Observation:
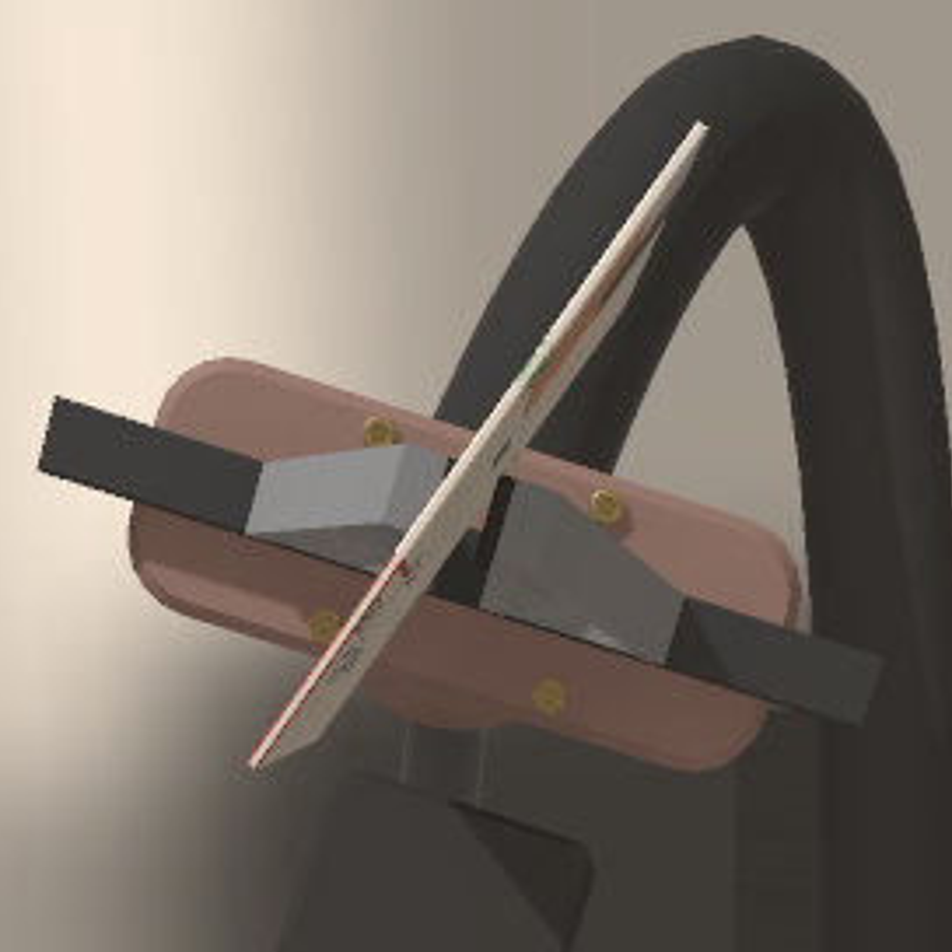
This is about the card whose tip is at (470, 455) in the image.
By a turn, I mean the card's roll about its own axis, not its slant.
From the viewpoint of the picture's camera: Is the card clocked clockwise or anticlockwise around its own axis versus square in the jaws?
Clockwise
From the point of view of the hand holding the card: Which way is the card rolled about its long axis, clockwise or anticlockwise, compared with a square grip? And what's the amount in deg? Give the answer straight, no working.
20° anticlockwise
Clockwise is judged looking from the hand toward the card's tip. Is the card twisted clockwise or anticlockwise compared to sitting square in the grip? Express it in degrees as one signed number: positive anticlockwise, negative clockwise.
20
